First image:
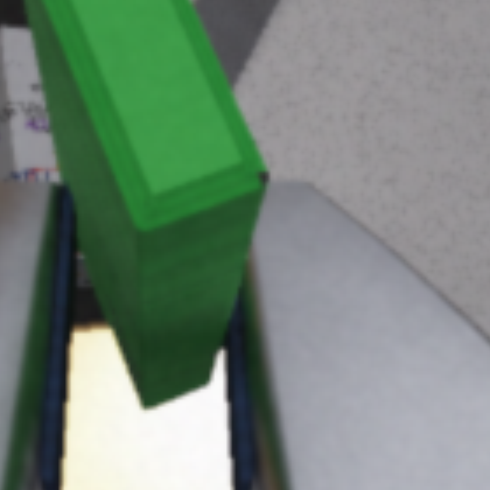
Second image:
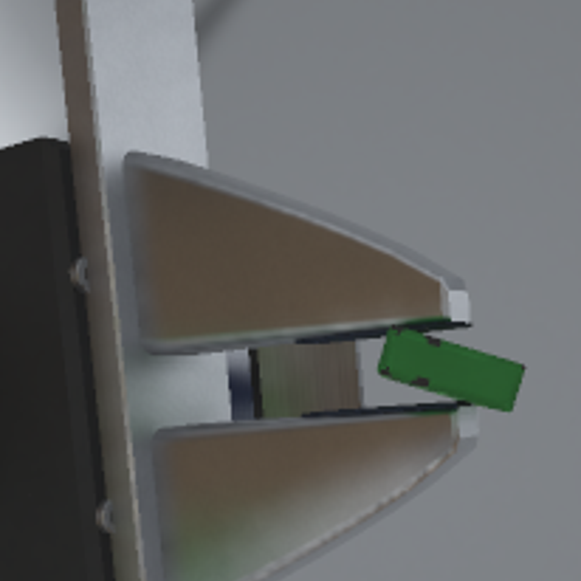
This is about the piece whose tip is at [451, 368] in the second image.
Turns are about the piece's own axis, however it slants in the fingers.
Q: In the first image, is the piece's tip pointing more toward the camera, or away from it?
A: Away
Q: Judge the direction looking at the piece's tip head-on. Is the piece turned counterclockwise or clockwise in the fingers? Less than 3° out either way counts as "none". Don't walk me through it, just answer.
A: Clockwise
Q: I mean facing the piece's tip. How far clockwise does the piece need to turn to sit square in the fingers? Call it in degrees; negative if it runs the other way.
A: -21.6
